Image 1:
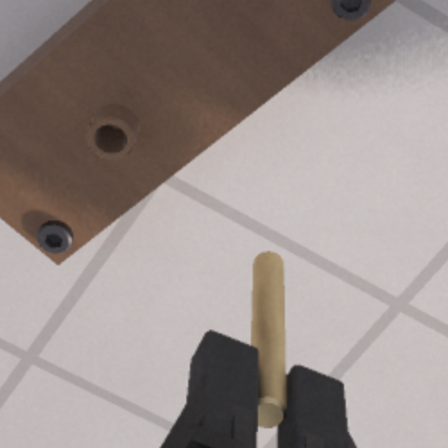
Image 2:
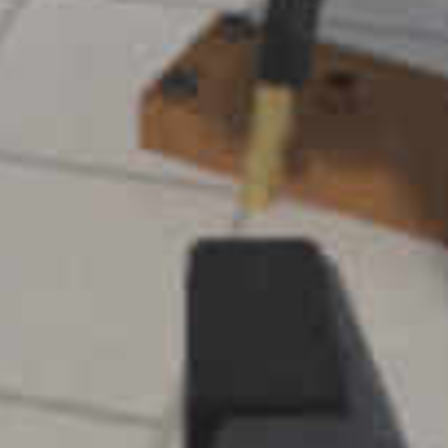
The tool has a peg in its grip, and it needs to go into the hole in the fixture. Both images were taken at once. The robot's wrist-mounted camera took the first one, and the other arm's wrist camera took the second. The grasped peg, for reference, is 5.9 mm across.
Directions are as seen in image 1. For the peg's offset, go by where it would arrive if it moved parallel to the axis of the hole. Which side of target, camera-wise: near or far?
Far.
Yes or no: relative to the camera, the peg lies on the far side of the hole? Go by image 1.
Yes
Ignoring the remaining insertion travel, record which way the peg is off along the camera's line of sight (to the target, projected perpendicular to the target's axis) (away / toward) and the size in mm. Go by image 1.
Away, 20.8 mm
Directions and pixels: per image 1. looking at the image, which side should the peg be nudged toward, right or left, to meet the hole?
left
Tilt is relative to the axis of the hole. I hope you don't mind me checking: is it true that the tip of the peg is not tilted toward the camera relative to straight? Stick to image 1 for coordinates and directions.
Yes
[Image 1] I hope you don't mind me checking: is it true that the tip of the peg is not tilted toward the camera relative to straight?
Yes
